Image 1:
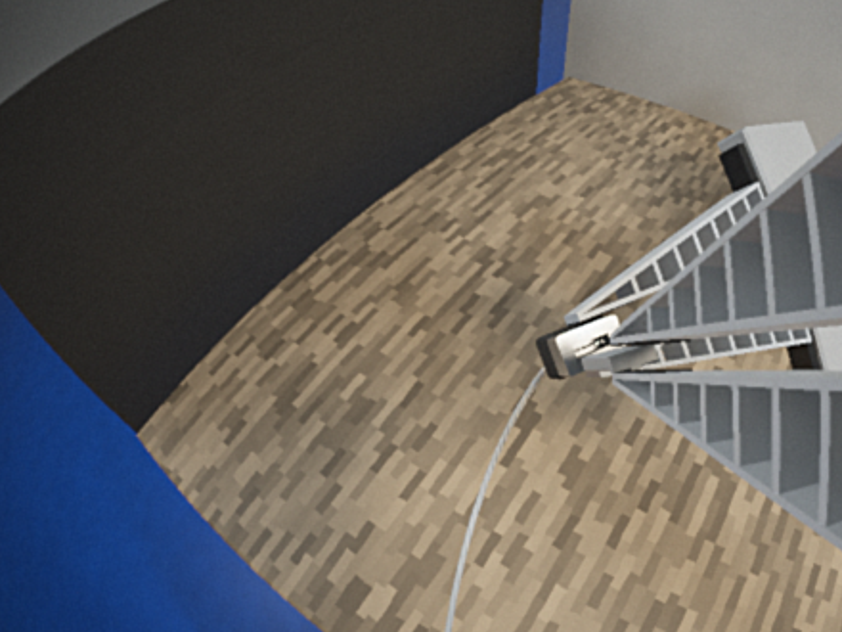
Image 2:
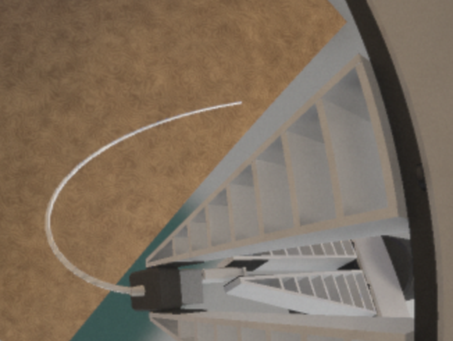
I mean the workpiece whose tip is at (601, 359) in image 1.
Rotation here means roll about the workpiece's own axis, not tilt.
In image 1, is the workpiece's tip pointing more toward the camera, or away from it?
away

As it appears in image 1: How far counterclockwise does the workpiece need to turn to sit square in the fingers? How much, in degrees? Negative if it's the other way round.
-12.9

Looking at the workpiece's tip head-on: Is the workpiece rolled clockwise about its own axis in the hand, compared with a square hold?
yes

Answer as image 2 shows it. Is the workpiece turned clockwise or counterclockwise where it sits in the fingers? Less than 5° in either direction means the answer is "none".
clockwise

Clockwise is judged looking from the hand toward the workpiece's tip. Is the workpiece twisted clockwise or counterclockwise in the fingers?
counterclockwise
